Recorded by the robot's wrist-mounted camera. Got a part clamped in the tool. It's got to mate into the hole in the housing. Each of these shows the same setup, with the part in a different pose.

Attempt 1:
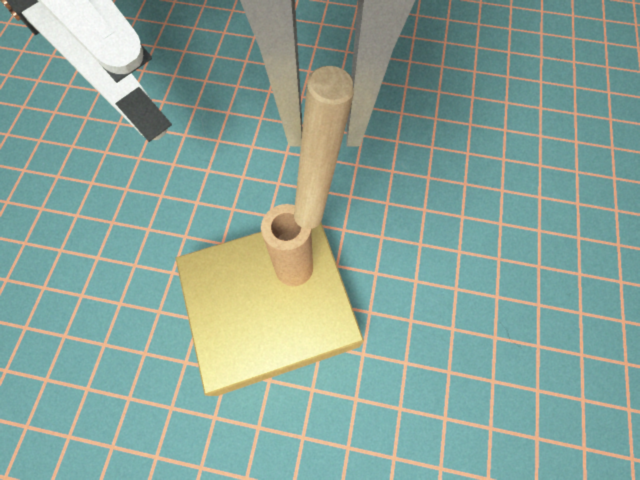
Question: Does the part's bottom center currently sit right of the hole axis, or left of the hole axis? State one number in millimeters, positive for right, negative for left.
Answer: 8.2
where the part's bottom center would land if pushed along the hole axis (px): (308, 225)

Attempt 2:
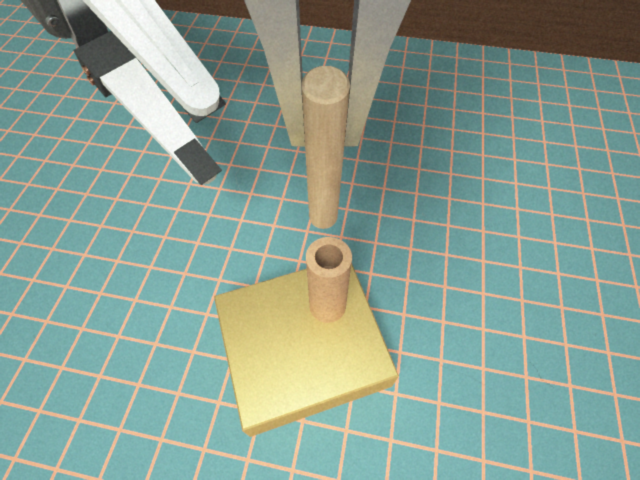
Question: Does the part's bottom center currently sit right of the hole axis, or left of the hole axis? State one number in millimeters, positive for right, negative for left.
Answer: -2.2
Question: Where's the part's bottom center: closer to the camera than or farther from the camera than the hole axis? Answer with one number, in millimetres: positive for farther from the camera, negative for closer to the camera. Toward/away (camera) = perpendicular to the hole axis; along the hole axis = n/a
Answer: 2.4
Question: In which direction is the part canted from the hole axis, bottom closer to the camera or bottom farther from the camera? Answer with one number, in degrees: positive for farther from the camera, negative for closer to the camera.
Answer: 9.9
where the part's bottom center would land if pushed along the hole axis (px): (323, 251)

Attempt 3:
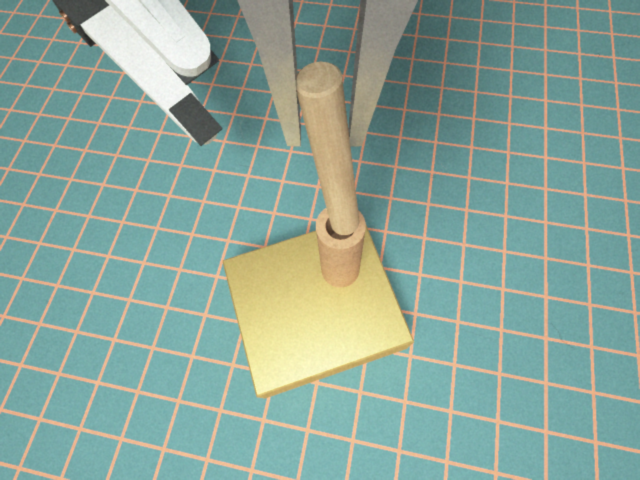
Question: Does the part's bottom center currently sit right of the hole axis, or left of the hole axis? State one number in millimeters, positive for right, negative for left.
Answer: 1.6
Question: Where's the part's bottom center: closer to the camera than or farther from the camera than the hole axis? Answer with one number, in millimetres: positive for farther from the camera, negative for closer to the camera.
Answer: -3.0
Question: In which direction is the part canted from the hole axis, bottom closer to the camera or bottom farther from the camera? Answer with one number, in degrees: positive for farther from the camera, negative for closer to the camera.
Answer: -2.4
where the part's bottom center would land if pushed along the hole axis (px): (344, 233)

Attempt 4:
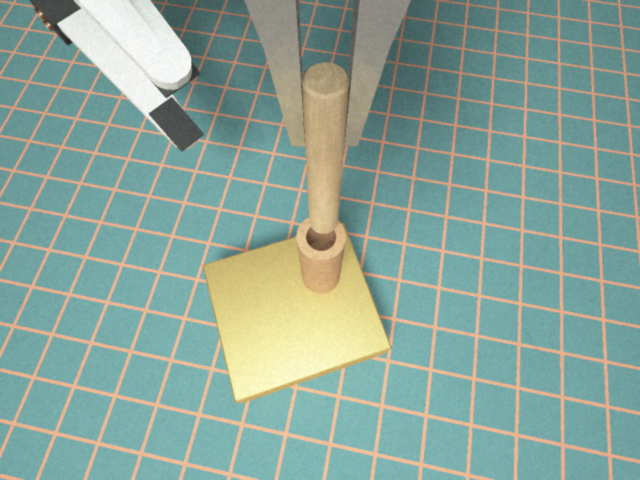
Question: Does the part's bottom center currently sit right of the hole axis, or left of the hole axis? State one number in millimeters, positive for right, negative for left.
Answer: 0.8
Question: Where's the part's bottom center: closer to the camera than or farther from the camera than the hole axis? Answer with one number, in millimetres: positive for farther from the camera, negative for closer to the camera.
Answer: 1.3
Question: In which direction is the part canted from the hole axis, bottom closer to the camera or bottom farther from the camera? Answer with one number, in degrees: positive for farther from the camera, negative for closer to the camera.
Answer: -2.7
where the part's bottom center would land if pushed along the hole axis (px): (323, 233)

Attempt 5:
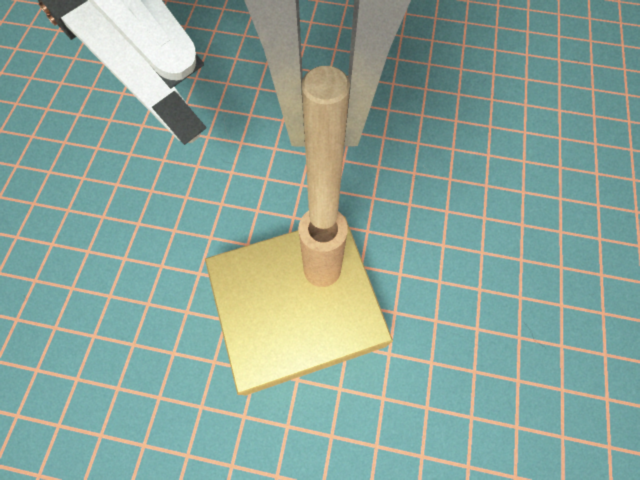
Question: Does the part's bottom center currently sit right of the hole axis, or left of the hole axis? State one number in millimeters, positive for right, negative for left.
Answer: 0.0
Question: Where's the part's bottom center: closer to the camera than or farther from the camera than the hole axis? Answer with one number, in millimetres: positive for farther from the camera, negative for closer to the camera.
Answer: 0.0
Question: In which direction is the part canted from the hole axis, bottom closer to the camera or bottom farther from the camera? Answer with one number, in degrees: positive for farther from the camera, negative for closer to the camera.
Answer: 0.0
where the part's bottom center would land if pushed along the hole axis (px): (323, 228)

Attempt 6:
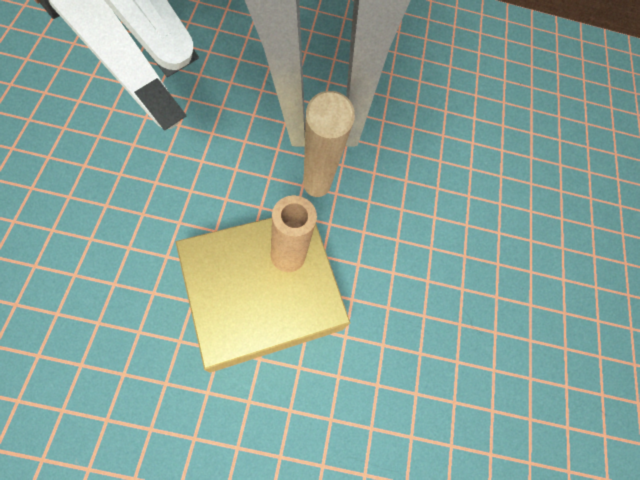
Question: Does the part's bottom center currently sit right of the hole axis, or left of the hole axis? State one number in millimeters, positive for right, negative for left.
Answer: 6.1
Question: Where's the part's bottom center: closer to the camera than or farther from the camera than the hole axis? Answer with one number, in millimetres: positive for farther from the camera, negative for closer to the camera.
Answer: 2.3
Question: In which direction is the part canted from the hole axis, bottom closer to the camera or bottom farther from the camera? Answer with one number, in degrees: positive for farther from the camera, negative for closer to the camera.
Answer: 17.1
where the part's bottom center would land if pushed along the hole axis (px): (310, 213)

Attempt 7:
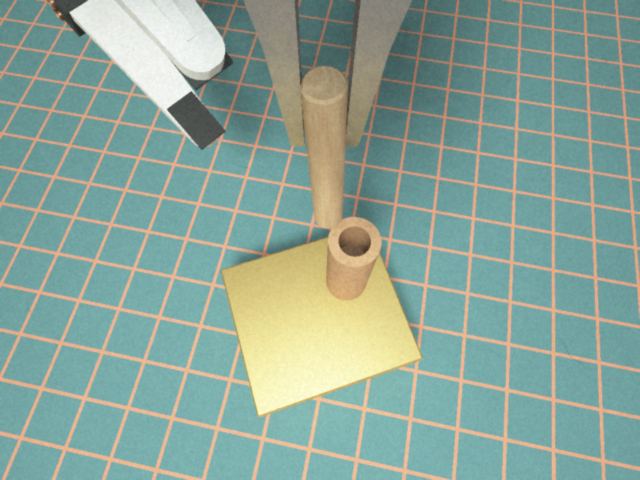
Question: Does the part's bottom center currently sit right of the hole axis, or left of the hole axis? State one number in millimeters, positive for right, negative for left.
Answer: -10.1
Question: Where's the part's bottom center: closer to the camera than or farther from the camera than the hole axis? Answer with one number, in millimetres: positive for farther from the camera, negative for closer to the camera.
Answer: 7.7
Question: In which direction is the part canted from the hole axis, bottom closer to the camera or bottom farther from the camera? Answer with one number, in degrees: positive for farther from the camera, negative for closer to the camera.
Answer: 0.4
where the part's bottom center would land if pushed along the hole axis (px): (328, 217)

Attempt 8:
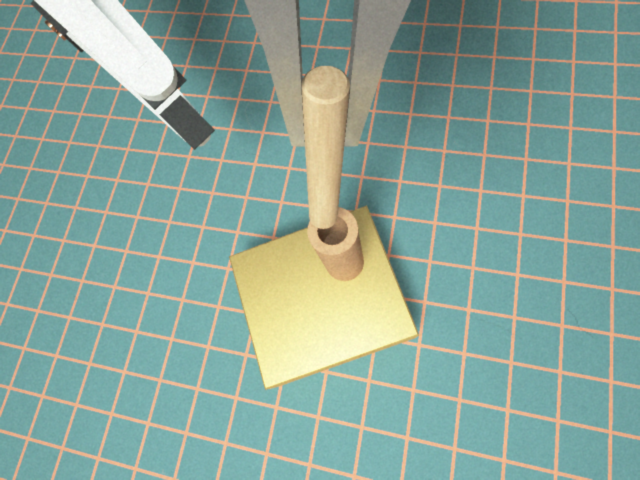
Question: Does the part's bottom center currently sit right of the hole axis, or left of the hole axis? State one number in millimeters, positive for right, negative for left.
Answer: -1.2
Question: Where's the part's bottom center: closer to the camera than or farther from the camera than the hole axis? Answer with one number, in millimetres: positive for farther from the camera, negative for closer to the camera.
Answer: 3.7
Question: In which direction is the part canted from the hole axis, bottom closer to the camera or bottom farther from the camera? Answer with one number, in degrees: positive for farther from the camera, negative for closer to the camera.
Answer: -1.8
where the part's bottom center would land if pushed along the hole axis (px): (325, 222)
